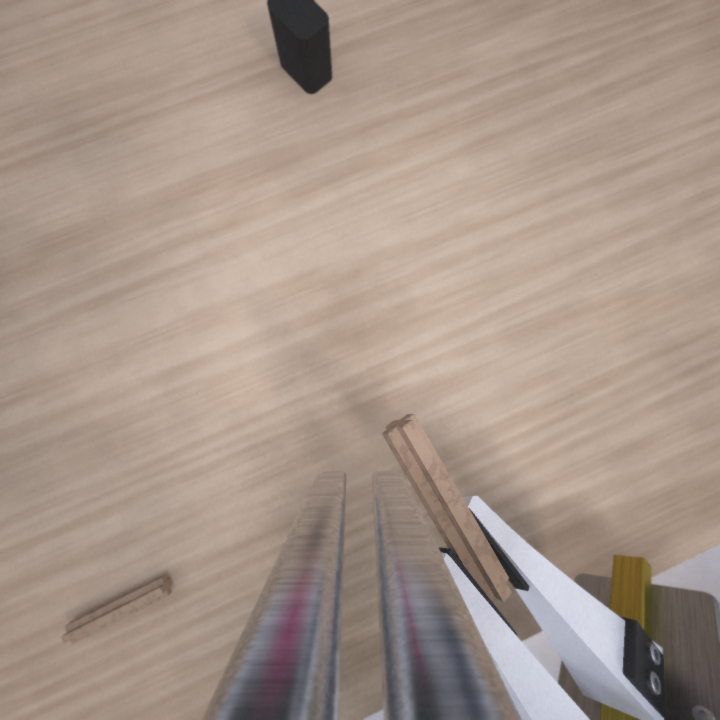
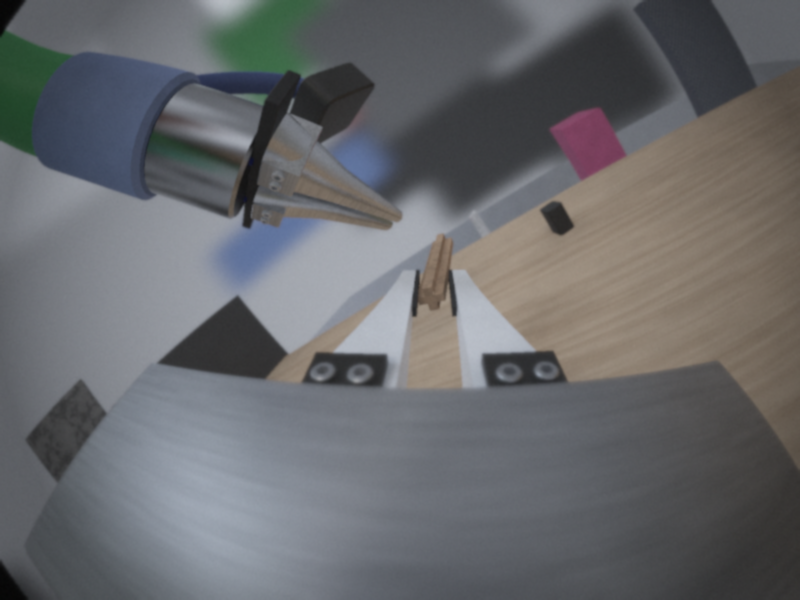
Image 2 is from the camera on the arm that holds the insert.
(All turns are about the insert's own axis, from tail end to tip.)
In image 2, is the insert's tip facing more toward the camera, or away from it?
Away
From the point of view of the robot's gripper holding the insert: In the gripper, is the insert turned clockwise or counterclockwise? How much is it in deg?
Counterclockwise, 16 deg
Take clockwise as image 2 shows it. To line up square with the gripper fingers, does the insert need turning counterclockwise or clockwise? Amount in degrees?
Clockwise, 16 deg
